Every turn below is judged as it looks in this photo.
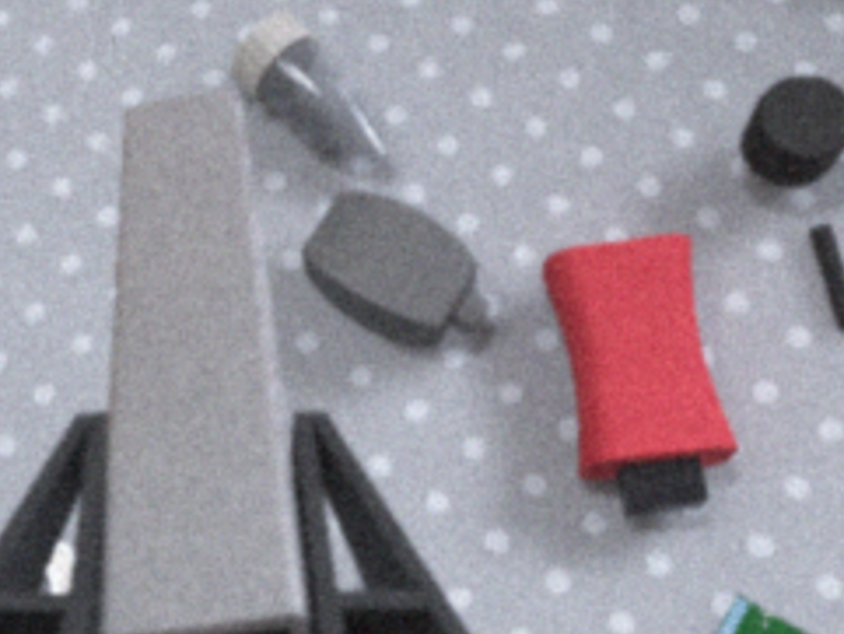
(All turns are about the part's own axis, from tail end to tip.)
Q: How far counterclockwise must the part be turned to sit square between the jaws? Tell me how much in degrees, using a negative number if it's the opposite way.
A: -9
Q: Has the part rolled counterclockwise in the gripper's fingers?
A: Yes
